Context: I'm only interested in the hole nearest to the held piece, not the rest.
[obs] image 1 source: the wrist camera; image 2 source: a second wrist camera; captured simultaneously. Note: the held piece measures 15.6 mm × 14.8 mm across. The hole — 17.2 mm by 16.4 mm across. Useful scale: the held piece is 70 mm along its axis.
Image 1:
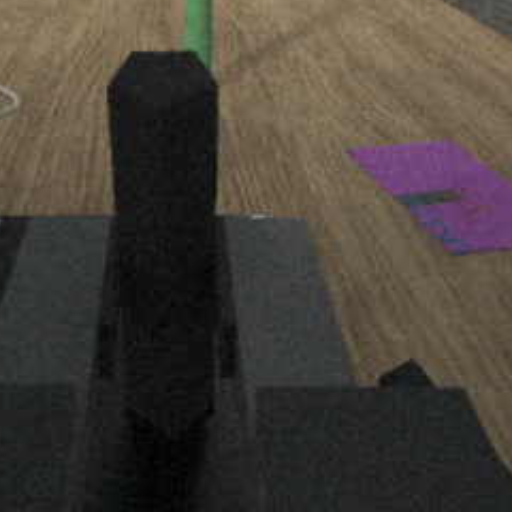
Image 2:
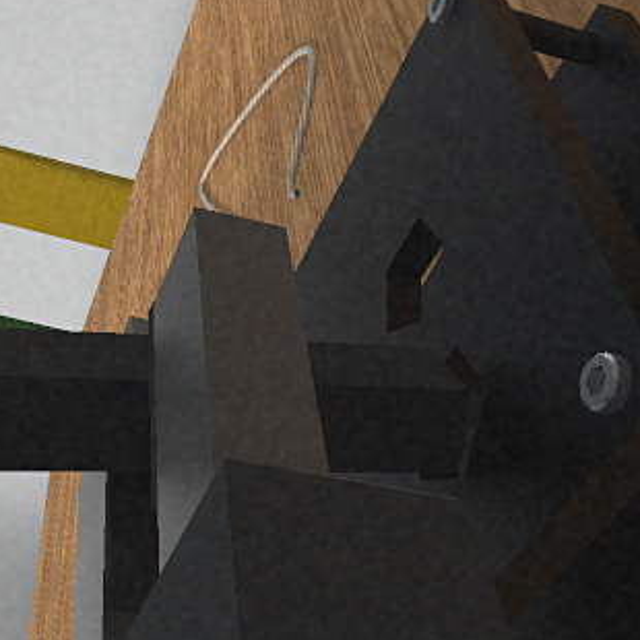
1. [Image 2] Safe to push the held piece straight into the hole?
Not yet. Swing the held piece's back end 10° toward the top of the picture and 9° to the far side, pivoting on its tip. Then guide it straight in.
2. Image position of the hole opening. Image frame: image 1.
x=169, y=401
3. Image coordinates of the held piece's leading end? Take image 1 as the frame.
x=170, y=393
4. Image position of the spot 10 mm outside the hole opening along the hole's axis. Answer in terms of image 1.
x=170, y=355
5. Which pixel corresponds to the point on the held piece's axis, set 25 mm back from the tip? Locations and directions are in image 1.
x=168, y=298
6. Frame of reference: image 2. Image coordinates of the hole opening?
x=447, y=418
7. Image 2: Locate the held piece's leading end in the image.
x=433, y=415
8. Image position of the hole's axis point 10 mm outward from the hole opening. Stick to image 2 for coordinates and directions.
x=370, y=400
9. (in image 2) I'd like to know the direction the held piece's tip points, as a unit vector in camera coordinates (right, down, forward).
[0.95, 0.06, 0.30]
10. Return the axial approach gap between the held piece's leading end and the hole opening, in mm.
2.0
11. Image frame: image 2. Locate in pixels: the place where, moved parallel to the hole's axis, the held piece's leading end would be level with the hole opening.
x=448, y=418
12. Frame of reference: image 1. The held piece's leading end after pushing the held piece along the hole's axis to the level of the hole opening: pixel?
x=170, y=402
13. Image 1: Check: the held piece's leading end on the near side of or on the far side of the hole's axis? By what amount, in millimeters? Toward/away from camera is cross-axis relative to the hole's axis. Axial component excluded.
0.2 mm to the near side
